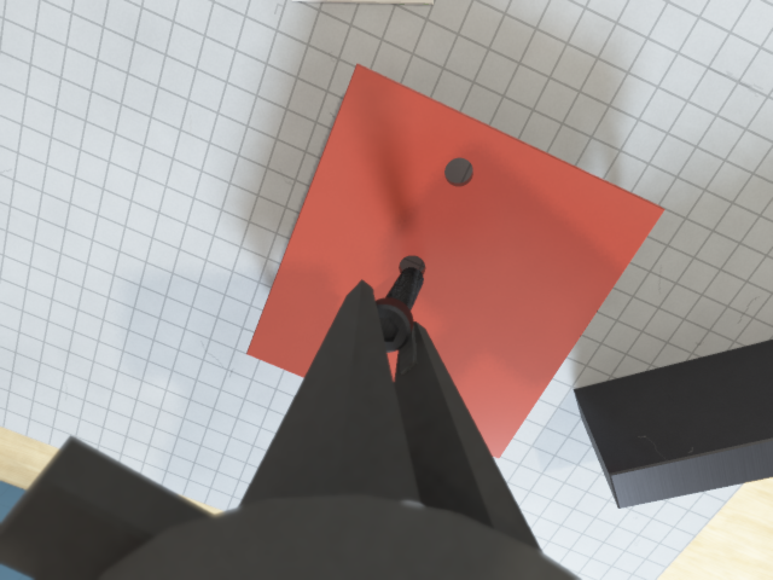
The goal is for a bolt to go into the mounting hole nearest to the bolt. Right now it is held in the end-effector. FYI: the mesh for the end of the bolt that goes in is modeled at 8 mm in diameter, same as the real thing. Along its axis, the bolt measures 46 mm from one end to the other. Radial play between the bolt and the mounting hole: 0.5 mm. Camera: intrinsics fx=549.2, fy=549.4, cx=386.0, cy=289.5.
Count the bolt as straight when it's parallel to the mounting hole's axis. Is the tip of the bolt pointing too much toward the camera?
No

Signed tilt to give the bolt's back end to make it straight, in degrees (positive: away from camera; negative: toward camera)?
+5°

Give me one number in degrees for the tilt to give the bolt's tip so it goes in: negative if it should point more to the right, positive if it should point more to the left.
+6°
